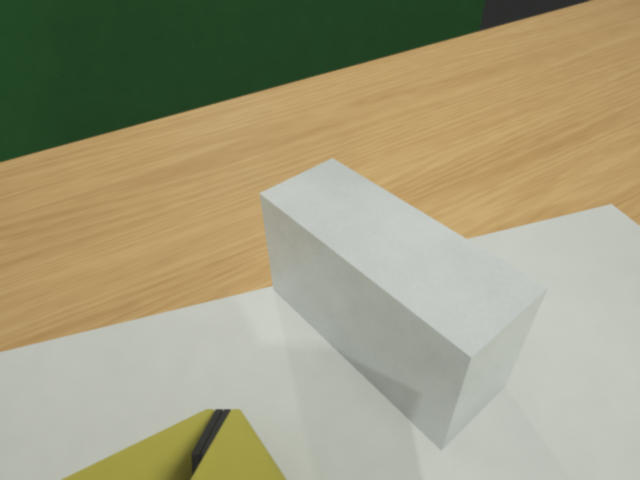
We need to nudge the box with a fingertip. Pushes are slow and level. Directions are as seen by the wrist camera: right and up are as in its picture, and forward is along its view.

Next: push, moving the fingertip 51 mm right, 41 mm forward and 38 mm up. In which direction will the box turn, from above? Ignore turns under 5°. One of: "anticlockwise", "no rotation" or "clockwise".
clockwise

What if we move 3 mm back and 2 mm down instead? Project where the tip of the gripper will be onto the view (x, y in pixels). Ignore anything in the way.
[221, 437]

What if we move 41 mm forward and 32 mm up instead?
[246, 299]
